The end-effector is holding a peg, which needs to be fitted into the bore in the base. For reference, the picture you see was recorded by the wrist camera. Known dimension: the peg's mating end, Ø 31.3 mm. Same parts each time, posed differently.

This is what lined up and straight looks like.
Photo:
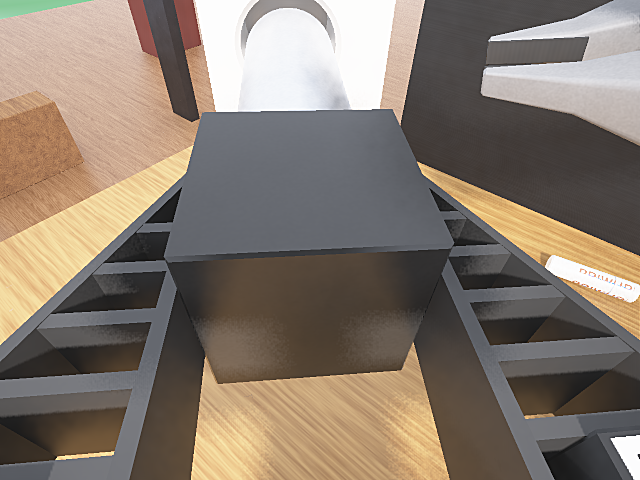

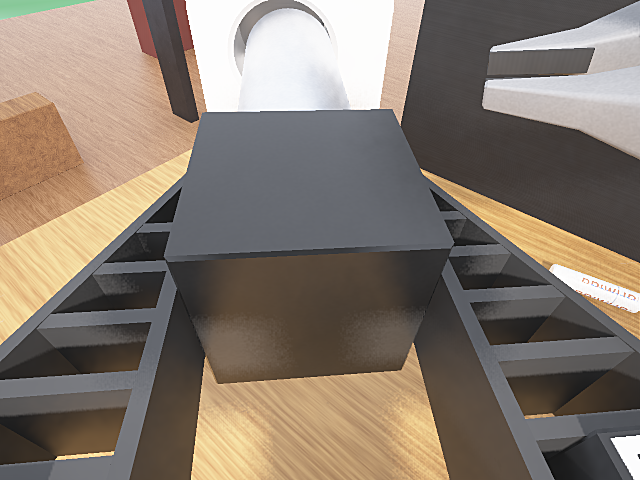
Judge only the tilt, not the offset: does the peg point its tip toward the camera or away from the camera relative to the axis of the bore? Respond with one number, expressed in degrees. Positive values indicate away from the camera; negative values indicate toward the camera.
0
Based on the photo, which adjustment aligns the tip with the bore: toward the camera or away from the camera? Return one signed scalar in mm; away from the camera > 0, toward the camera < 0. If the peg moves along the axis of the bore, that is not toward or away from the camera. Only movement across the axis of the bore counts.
0

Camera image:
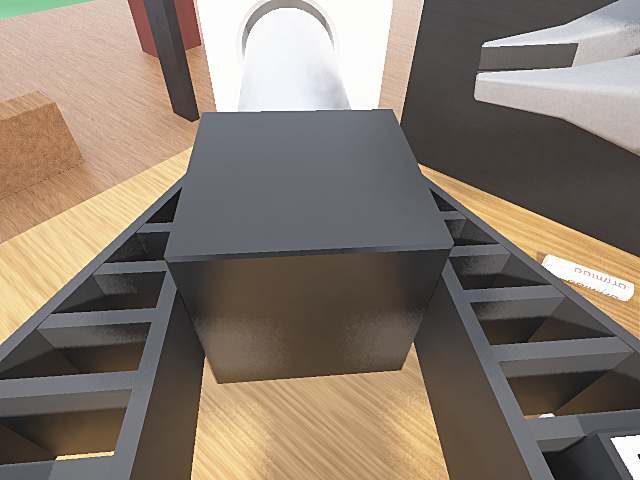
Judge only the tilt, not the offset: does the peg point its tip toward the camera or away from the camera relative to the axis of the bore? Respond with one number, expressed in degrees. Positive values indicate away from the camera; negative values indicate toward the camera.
0
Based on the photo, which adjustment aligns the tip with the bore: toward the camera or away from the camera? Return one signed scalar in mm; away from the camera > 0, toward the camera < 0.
+3

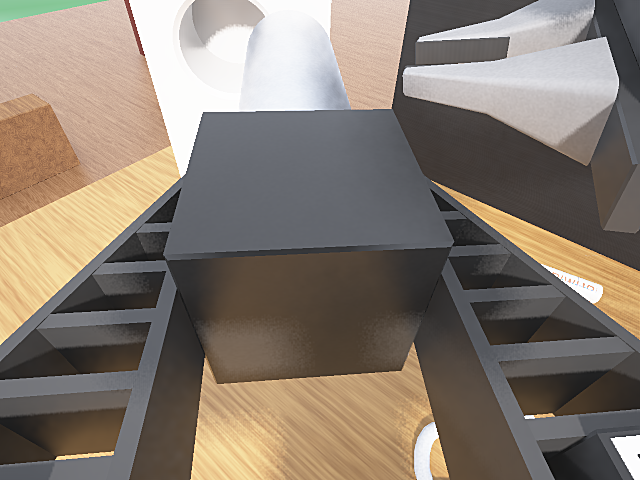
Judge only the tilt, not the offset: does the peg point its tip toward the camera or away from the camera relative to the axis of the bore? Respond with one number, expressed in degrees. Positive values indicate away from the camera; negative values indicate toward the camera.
0

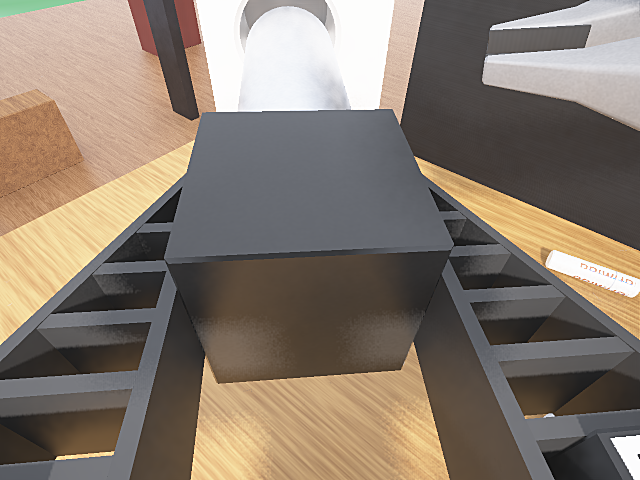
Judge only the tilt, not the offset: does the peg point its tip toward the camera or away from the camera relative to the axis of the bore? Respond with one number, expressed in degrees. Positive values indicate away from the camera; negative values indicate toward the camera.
0
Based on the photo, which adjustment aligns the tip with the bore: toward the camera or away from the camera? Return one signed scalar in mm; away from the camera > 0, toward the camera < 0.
-2

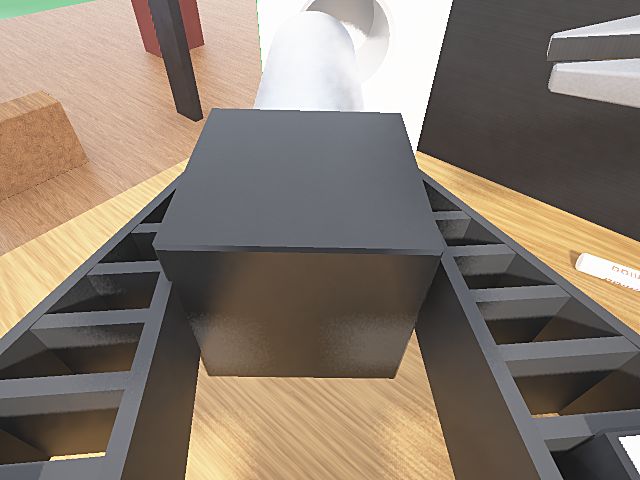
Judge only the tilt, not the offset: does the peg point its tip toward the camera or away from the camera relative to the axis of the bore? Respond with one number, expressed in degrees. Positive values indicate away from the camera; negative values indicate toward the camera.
+2

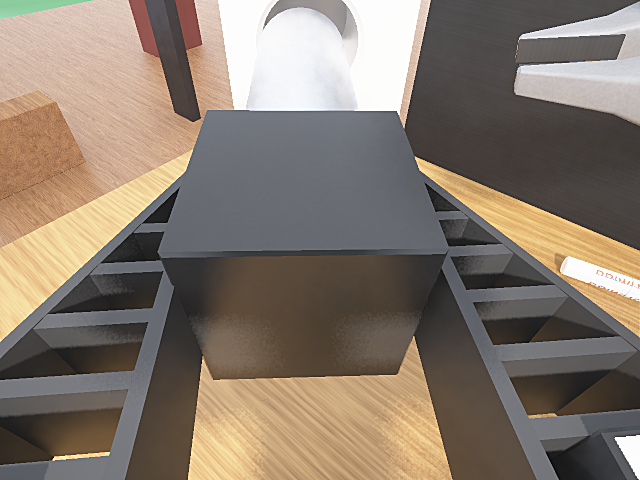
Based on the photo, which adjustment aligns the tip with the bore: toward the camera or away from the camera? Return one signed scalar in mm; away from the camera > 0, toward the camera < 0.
-1

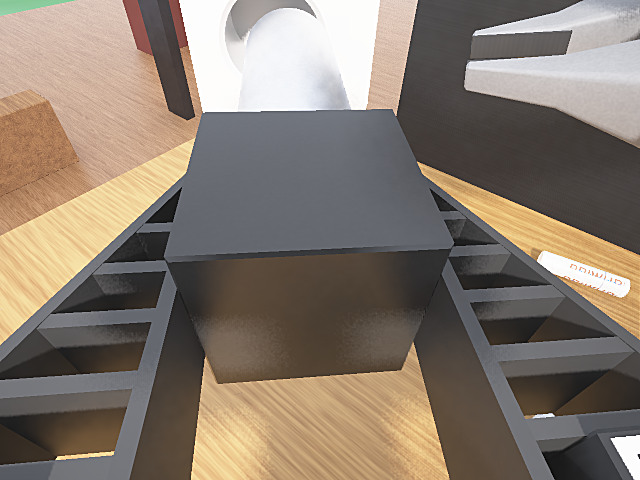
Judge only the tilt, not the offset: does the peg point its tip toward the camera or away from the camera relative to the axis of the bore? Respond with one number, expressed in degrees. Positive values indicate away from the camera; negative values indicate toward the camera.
0
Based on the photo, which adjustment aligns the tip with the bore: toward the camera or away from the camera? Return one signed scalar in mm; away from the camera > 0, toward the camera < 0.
-2
